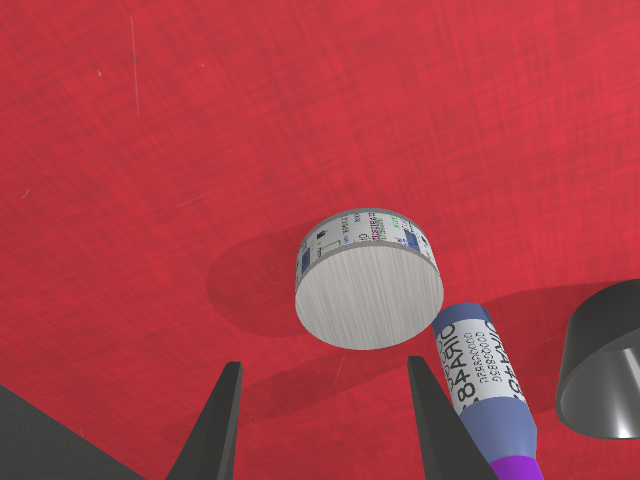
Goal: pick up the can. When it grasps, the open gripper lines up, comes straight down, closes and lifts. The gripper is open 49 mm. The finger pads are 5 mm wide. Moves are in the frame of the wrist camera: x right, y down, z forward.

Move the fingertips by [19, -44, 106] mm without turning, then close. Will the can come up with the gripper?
No

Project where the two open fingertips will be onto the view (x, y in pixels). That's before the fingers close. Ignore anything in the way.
[312, 227] and [405, 224]

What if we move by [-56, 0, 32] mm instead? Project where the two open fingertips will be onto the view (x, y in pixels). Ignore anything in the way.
[103, 341] and [237, 337]

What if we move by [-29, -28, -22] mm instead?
[107, 276] and [306, 269]
